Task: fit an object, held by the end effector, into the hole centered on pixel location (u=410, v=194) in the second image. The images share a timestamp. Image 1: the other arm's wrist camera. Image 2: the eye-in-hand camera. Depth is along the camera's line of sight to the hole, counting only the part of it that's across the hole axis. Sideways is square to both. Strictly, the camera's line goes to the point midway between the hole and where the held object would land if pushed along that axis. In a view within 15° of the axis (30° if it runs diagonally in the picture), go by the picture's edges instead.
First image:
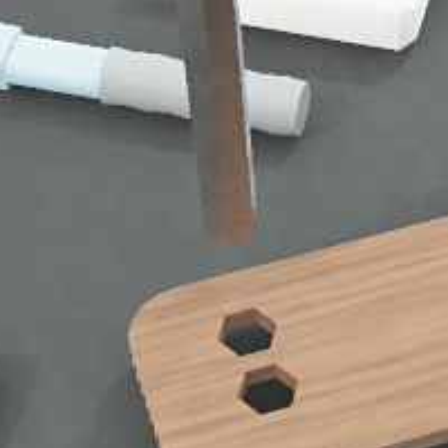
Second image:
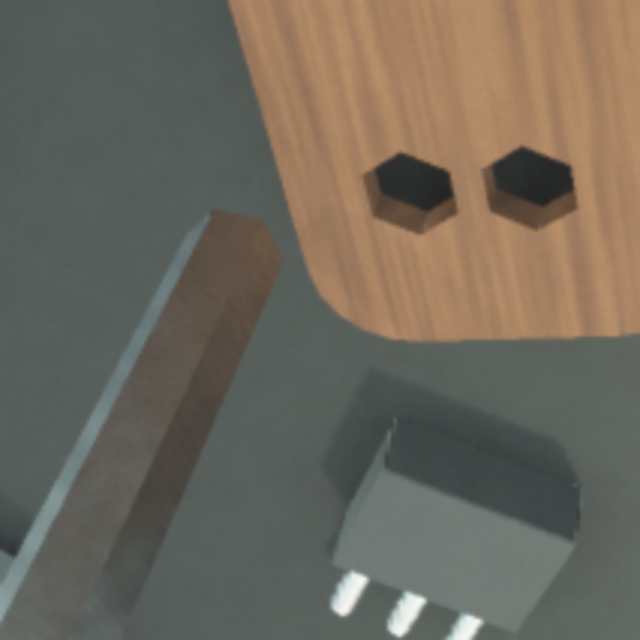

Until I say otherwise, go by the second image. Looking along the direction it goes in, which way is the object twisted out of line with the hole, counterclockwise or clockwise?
It's twisted 9° counterclockwise out of line.

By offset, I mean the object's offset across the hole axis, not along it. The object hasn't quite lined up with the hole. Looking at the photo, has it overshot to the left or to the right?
It has overshot to the left.

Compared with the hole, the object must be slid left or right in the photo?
Right
